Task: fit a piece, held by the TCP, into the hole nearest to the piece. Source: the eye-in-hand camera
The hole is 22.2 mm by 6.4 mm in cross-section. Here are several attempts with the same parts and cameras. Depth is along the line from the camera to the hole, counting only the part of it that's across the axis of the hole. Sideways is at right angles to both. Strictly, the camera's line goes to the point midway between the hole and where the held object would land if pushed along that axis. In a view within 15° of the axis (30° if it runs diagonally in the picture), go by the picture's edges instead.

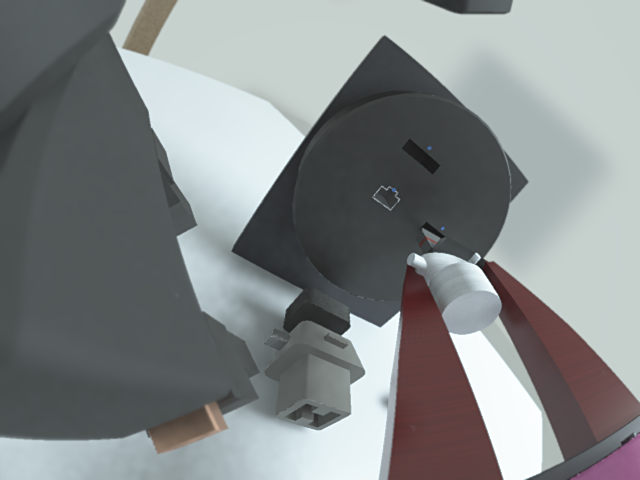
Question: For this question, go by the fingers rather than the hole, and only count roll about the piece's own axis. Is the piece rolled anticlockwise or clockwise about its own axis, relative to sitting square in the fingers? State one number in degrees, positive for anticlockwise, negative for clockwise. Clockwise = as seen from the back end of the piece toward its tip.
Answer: -29

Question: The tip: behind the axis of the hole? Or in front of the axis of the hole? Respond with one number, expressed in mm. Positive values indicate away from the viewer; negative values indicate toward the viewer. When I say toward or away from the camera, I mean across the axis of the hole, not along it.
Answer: -3.0

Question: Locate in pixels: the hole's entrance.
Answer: (435, 235)

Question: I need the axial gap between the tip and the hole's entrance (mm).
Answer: 0.3

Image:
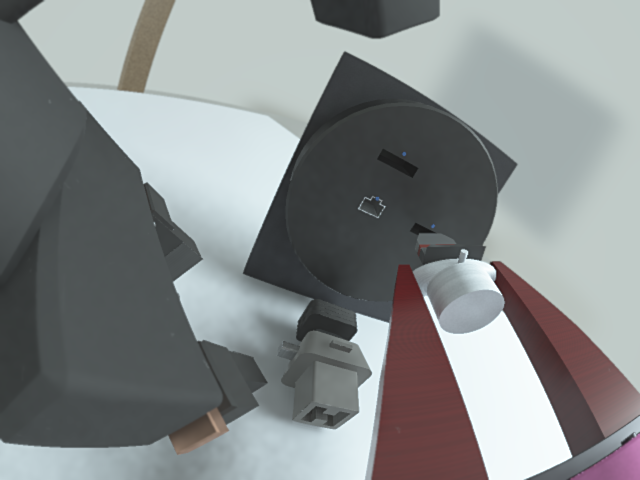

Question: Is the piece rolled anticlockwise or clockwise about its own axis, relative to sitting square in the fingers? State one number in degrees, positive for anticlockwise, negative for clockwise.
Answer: 0

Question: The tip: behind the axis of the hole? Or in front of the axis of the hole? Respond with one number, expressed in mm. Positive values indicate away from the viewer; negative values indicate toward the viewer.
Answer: -2.5

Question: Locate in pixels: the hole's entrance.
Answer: (427, 234)

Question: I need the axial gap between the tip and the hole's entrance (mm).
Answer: 6.2
